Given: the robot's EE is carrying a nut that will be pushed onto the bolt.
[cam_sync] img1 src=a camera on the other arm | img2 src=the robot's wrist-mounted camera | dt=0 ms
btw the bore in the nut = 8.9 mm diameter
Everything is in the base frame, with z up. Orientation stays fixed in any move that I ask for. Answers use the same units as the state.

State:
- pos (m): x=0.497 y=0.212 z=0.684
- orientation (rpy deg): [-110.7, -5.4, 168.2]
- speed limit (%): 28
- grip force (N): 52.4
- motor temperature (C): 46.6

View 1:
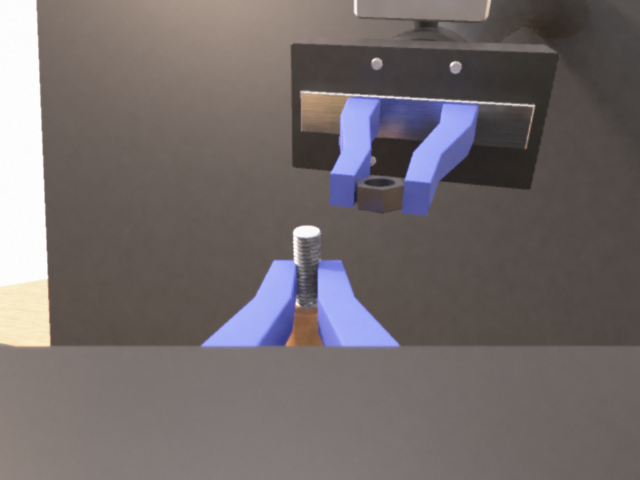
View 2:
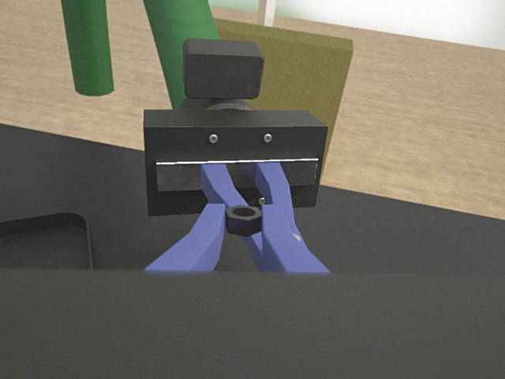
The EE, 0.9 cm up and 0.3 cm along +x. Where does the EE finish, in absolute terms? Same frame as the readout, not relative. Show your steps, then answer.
Now at x=0.497 y=0.212 z=0.684
Move by x=0.003 y=0.000 z=0.009
x: 0.497 + 0.003 = 0.500
y: 0.212 + 0.000 = 0.212
z: 0.684 + 0.009 = 0.693
So: x=0.500 y=0.212 z=0.693
